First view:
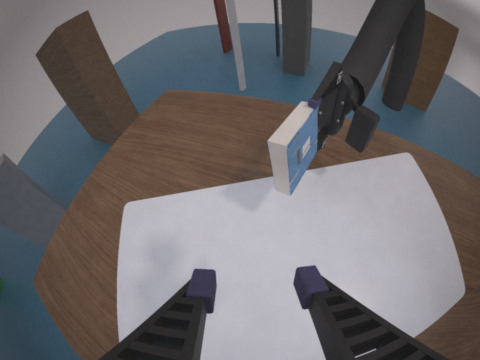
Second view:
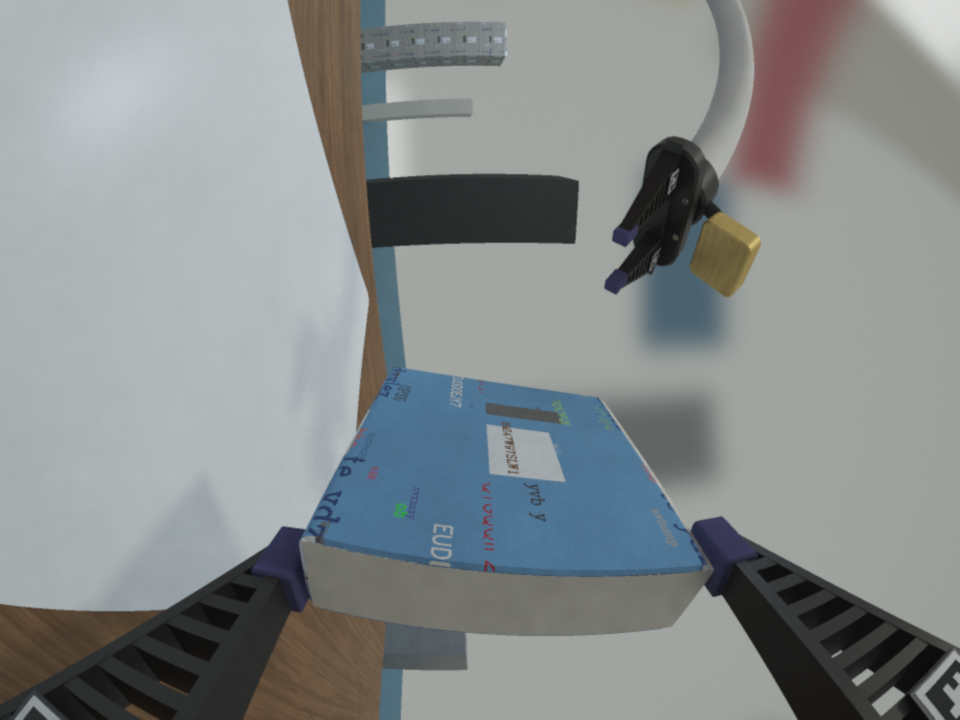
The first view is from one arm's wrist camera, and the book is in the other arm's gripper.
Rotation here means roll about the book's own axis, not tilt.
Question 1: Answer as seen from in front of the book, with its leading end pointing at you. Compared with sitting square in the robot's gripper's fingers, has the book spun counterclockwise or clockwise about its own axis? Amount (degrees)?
9 degrees counterclockwise

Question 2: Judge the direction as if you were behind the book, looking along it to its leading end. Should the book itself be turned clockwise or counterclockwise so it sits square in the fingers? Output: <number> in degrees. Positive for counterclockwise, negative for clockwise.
9

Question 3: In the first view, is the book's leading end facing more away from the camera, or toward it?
toward

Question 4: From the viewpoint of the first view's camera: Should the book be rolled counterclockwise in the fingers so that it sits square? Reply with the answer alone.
no

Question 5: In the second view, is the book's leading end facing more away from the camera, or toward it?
away

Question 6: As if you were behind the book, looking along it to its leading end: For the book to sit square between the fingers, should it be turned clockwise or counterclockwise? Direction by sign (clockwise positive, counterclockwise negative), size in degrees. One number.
-9
